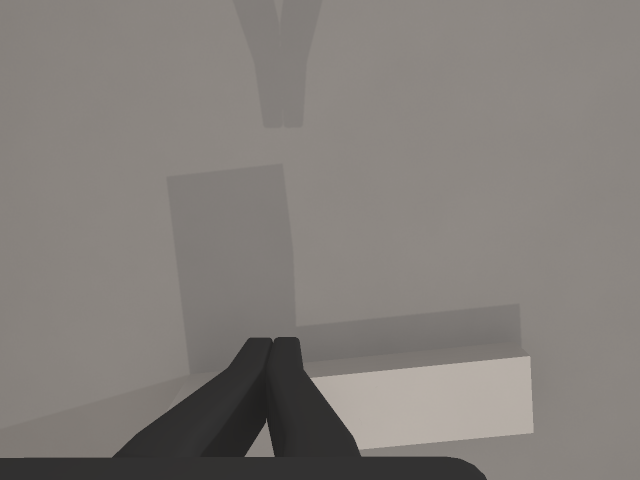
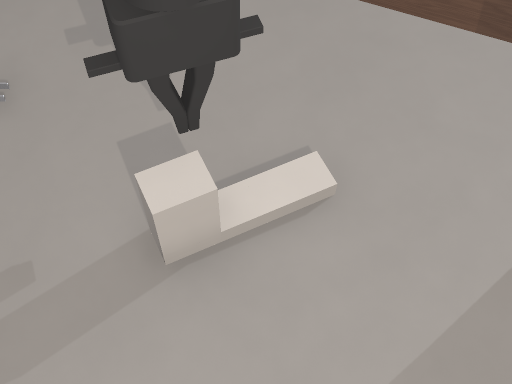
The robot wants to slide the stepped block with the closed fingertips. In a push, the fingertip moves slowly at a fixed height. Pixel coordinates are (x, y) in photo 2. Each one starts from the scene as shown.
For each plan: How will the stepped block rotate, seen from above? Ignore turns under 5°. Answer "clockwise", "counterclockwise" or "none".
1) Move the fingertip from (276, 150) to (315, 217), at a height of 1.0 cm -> clockwise
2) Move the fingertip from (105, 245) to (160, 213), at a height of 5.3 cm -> none
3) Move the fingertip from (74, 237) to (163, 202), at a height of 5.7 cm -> none
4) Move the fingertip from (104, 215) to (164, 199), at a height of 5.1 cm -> none
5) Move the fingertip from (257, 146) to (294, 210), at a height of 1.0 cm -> clockwise
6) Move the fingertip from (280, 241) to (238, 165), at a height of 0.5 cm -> counterclockwise
